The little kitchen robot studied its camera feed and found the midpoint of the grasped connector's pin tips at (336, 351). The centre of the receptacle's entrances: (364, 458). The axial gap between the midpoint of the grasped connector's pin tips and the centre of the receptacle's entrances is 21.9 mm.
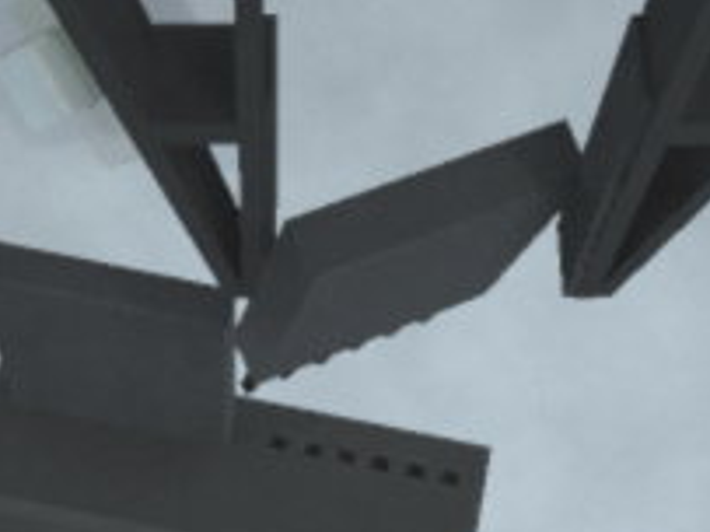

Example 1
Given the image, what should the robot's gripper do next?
Swing the grasped connector's tail end 13° to the left and 13° further from the camera, pivoting on its leading end. Twist it 40° clockwise, as seen from its tail end. Move the grasped connector 6.2 mm to the right. Then push it straight in.

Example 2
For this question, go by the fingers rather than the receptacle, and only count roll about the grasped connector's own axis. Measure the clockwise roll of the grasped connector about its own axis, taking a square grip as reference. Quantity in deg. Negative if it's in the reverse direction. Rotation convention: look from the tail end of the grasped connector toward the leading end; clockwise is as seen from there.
-26

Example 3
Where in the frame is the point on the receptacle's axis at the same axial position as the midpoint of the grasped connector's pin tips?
(385, 358)

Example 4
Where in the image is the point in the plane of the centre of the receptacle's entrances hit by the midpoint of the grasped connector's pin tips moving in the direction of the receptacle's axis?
(321, 452)
